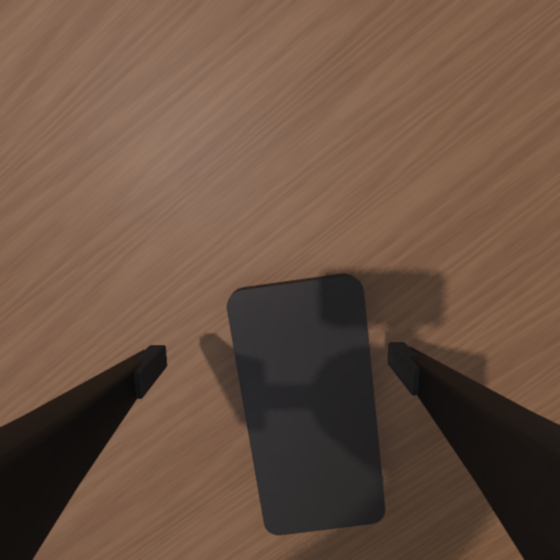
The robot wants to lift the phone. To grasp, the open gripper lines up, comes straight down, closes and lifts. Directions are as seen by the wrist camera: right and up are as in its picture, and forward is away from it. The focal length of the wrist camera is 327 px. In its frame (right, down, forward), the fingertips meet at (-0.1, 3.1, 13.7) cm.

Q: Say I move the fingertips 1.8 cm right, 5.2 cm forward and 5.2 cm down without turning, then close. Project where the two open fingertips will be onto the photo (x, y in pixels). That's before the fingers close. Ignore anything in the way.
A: (228, 425) and (388, 423)

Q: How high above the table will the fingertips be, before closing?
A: 0.4 cm

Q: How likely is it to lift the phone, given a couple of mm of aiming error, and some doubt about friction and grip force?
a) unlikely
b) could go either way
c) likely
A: c
